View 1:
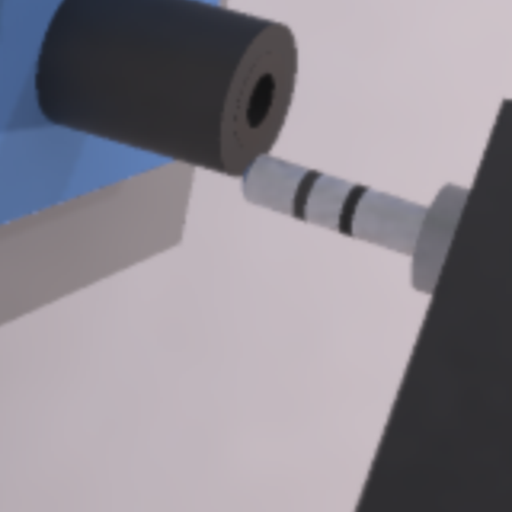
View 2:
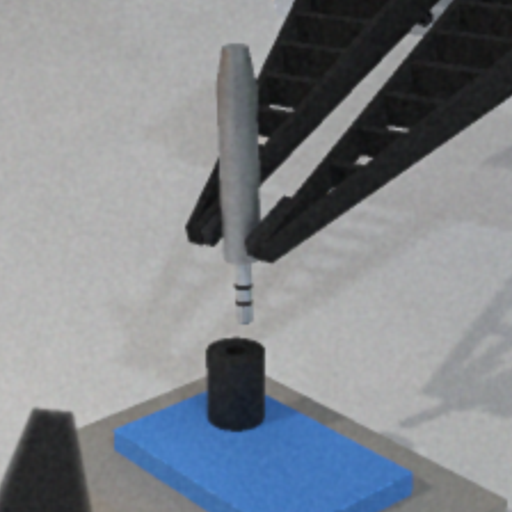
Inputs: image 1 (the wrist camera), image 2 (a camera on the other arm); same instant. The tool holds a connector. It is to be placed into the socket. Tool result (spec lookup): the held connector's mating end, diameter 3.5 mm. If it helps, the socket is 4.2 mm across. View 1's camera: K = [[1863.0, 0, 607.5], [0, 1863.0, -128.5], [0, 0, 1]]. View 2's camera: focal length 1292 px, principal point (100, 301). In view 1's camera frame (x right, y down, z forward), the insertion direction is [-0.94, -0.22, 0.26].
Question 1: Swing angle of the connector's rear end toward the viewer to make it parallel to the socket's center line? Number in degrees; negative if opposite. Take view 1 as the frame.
1
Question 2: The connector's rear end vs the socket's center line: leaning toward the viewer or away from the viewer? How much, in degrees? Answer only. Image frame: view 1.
Away, 1°
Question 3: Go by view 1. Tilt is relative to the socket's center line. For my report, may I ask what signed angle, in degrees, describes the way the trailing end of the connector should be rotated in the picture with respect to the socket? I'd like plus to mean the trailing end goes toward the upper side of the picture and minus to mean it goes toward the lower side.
+2°
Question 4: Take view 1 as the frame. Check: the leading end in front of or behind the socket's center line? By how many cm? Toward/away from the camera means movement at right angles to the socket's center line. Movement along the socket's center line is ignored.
In front, 0.45 cm
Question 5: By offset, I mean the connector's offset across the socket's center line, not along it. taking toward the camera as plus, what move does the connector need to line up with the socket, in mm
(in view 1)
-4.5 mm
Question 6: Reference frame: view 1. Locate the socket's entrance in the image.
(260, 100)
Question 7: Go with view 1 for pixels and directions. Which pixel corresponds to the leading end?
(250, 175)
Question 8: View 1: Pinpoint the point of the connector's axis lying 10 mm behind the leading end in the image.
(380, 218)
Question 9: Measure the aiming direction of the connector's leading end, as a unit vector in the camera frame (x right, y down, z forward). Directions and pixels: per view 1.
[-0.94, -0.25, 0.24]
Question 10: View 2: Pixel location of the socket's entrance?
(235, 350)
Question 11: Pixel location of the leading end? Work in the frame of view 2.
(244, 322)
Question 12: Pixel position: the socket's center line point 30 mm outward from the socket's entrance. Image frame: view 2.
(235, 207)
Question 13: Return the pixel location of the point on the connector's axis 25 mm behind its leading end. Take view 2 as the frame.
(240, 204)
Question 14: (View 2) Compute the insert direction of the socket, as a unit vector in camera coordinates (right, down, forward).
[0.05, 0.91, 0.42]
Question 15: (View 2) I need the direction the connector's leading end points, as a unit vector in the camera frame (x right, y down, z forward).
[0.08, 0.91, 0.40]
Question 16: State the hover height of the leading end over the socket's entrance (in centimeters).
0.29 cm
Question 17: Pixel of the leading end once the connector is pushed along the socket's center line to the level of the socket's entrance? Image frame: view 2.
(244, 335)
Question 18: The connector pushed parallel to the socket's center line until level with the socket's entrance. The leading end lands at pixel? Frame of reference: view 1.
(212, 164)
